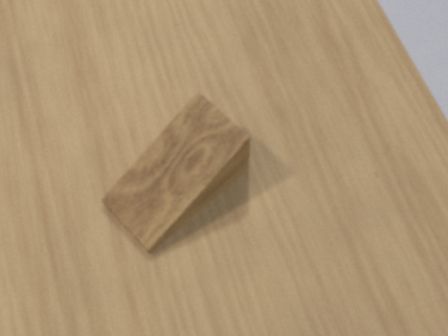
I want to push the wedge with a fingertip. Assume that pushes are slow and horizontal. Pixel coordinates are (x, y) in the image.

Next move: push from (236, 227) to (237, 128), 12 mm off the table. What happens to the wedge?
It slides, and turns counterclockwise by about 35° (seen from above).
